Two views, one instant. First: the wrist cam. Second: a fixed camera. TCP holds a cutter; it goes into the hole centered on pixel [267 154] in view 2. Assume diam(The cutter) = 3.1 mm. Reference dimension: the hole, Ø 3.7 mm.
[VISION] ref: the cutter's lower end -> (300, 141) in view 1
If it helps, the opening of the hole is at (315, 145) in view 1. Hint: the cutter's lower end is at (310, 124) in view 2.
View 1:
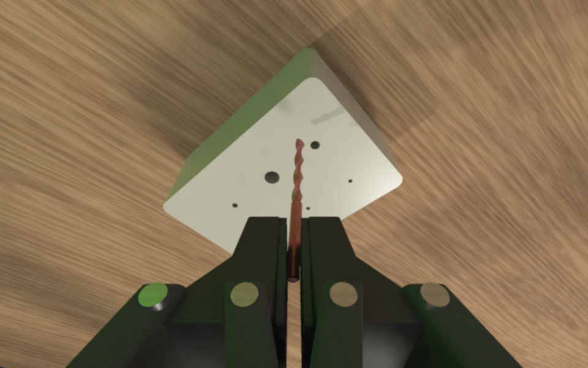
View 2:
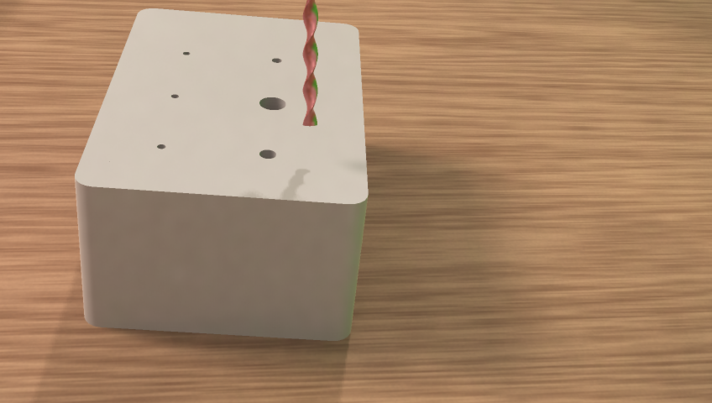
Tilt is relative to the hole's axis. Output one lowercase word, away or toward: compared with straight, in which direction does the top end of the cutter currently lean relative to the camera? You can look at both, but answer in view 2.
away
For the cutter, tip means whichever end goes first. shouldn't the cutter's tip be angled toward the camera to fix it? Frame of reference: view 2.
no
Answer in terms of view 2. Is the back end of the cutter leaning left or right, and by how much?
Left, 4°
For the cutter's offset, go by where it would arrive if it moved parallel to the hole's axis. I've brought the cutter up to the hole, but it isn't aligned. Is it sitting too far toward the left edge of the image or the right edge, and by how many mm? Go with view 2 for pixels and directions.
The right edge, 8.5 mm
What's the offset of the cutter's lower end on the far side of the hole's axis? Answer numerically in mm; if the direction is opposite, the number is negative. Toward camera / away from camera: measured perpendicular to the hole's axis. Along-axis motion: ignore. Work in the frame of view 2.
+0.2
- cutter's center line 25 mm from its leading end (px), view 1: (297, 195)
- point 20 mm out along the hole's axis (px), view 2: (272, 70)
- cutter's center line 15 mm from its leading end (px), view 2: (310, 56)
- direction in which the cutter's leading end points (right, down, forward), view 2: [-0.02, 0.89, 0.45]
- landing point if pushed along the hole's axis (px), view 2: (307, 156)
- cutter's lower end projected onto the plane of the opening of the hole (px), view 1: (299, 130)
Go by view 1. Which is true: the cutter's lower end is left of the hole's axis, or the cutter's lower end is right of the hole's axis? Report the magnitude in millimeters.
5.2 mm left
